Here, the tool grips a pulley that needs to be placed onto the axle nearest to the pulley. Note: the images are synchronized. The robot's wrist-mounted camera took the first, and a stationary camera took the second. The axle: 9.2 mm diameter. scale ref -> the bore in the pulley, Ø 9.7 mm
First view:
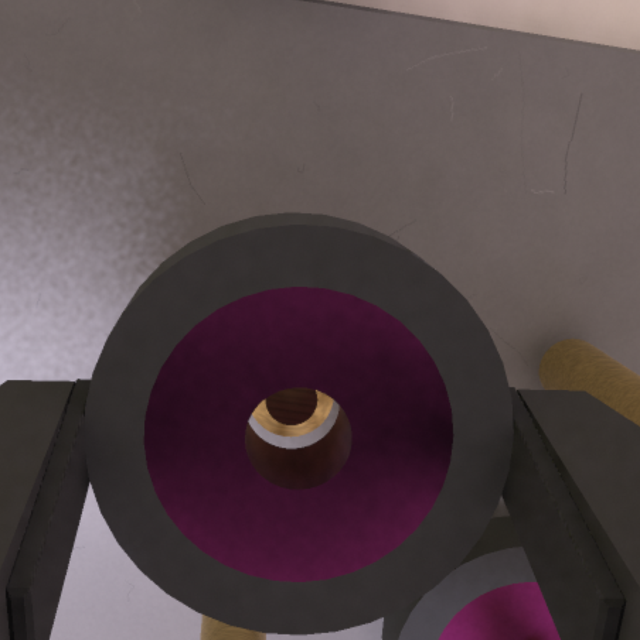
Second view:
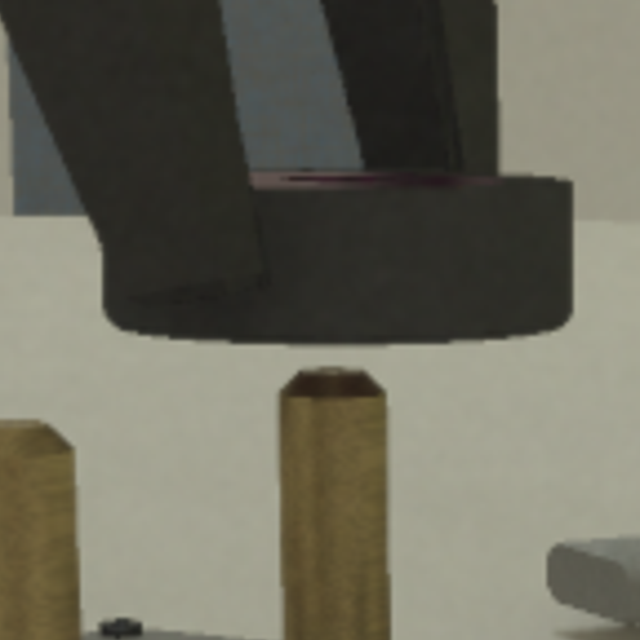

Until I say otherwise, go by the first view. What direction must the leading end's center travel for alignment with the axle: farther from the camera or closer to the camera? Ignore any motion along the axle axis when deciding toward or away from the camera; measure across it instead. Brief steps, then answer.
The first view: leading end at (292, 403), axle at (291, 400)
The second view: leading end at (340, 323), axle at (332, 370)
Let g be the gap along the axis, d the offset away from the first view's camera, and s the offset to the right in the first view
s ≈ 0.0 mm
In the first view it looks 0.3 mm out along the axis: 0.27 g + 0.96 d = 0.3
In the second view it looks 3.9 mm out along the axis: 0.99 g + 0.03 d - 0.1 s = 3.9
Solving: g = 4.0 mm, d = -0.8 mm
Answer: farther

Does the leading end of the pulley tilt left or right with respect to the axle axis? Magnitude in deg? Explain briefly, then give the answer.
Leading end at (292, 403)
10 mm back along its center line: (297, 432)
If it were straight, that would be at (297, 432)
The difference has a component of 0.1 px right
At about 10.86 px/mm, that's 0.1 / 10.86 = 0.0 mm
Its rear end leans asin(0.0 / 10) = 0° that way
Answer: 0°
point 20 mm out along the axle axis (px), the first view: (302, 461)
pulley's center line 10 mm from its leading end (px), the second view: (338, 203)
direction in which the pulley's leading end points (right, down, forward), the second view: [-0.01, 0.97, 0.22]
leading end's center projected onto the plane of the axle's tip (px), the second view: (341, 370)
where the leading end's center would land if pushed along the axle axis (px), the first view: (290, 393)
